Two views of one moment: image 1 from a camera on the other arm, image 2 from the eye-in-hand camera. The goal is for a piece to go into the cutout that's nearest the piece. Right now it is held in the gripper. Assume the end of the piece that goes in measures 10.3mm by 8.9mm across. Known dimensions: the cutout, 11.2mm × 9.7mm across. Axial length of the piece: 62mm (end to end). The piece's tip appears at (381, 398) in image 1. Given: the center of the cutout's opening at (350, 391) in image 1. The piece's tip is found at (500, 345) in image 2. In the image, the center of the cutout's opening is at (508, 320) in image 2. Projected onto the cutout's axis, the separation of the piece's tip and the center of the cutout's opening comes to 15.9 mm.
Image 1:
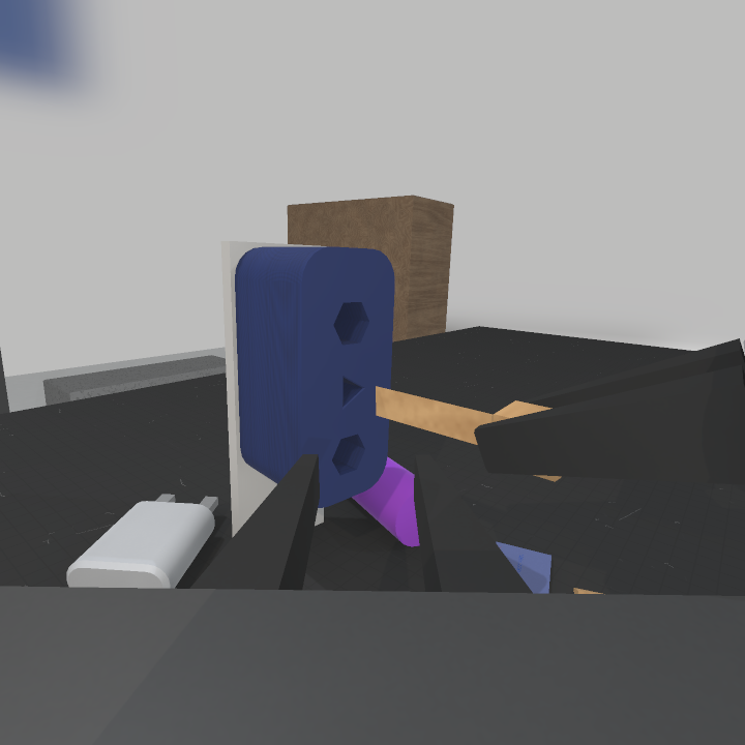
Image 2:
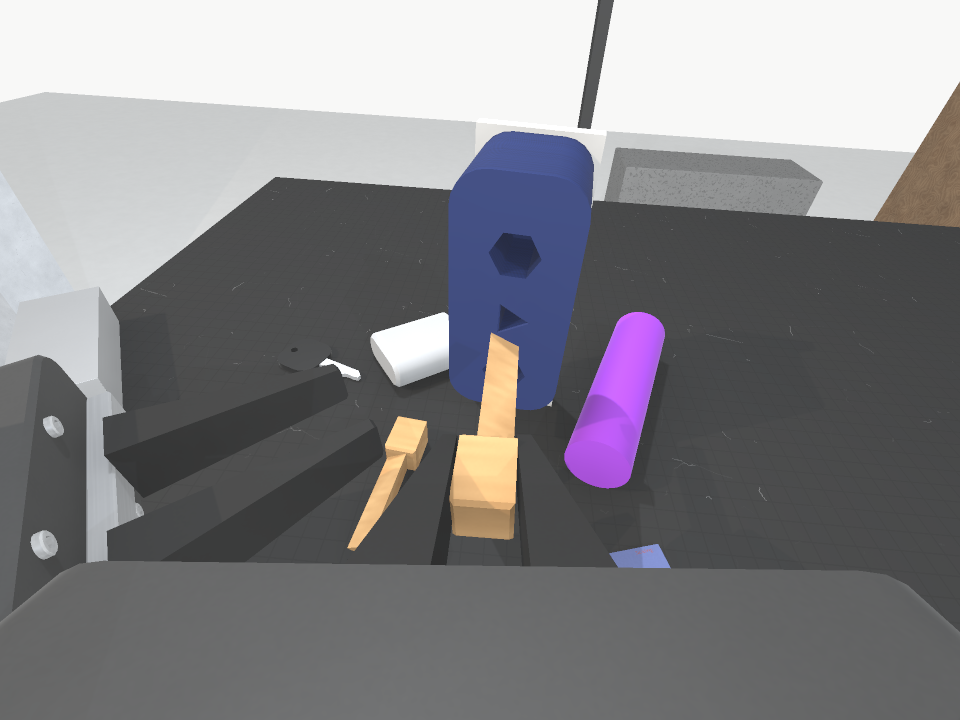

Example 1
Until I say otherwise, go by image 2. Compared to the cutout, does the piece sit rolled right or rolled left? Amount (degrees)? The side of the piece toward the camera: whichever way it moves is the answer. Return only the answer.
Left, 4°

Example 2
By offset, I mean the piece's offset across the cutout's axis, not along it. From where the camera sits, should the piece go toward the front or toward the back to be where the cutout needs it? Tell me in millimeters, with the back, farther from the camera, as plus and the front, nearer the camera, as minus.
+0.9 mm

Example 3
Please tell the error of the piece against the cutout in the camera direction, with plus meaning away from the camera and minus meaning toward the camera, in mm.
-0.9 mm

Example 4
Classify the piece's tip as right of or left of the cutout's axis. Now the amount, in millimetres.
Left, 0.3 mm

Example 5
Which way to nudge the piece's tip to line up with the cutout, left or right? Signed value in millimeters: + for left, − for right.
-0.3

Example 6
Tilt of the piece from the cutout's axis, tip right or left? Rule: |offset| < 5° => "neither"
Left

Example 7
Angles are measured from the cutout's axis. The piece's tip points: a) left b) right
a

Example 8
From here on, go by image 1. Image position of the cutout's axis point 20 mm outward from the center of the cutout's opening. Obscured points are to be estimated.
(390, 404)

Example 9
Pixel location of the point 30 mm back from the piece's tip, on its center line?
(460, 419)

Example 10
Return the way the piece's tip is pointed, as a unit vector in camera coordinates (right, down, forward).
[-0.76, -0.17, 0.63]

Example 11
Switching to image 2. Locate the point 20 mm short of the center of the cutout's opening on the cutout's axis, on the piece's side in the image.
(498, 356)

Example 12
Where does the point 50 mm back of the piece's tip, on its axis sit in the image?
(486, 476)

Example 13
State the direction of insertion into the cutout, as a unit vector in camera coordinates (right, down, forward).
[0.20, -0.62, 0.76]

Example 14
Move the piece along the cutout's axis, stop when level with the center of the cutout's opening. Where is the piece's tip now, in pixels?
(508, 318)

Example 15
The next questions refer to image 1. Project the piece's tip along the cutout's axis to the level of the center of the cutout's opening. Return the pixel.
(350, 388)
